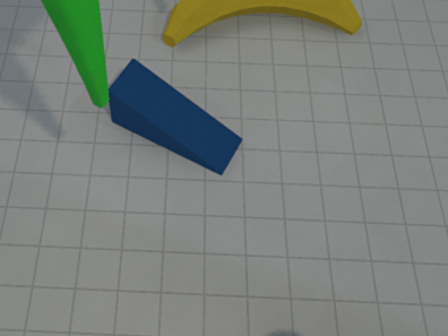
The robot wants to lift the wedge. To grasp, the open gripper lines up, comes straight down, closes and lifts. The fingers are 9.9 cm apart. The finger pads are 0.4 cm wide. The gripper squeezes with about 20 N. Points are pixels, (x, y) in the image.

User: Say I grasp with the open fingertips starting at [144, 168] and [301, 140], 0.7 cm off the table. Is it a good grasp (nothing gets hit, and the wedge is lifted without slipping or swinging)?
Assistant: No
